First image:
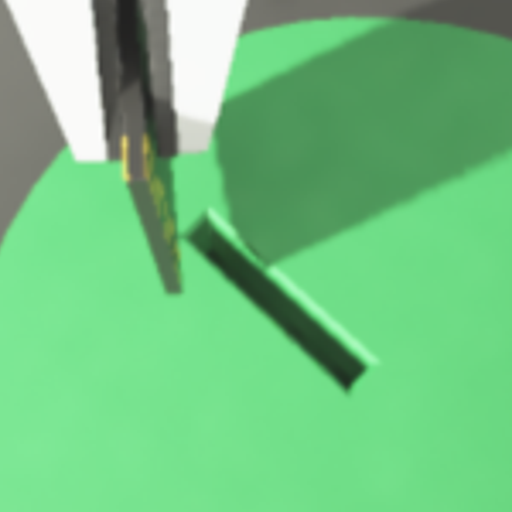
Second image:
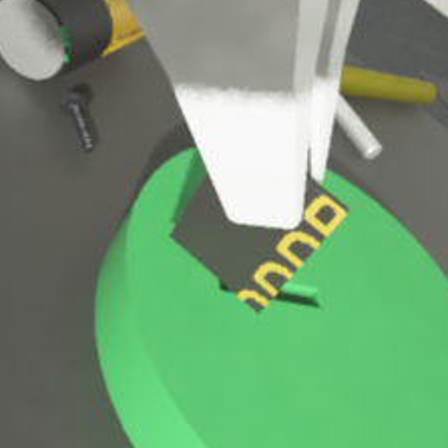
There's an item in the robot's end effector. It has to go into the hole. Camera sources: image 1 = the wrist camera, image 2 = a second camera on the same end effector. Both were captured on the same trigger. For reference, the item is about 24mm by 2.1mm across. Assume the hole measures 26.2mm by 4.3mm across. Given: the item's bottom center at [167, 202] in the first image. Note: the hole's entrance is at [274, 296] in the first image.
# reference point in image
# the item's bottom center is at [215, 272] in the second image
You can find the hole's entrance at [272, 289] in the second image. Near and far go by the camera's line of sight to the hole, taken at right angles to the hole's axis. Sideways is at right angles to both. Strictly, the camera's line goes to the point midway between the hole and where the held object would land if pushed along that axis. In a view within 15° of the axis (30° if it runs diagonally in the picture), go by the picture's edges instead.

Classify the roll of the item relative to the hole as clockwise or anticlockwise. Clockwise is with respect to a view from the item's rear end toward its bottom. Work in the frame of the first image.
Clockwise

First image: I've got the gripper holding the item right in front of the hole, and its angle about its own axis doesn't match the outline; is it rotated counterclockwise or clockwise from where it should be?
It's rotated 41° clockwise from where it should be.

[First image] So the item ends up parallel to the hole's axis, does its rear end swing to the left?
No

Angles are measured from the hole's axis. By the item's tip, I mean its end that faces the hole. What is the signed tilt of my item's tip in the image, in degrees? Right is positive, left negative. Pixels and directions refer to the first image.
3°

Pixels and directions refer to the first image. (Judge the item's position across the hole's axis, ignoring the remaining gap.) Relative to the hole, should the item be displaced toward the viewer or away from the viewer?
Toward the viewer

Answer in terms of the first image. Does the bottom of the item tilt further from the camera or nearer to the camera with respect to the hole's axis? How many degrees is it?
2° nearer

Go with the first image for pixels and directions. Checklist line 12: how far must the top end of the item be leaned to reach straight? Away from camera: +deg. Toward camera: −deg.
-2°
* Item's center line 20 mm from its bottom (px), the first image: [146, 127]
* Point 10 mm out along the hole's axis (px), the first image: [277, 269]
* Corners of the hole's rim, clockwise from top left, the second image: [219, 271], [316, 290], [321, 306], [221, 288]
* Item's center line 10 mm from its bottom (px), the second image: [236, 242]
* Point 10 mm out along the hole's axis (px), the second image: [296, 263]
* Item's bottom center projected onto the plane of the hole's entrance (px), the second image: [206, 283]
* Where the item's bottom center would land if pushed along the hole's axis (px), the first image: [169, 214]
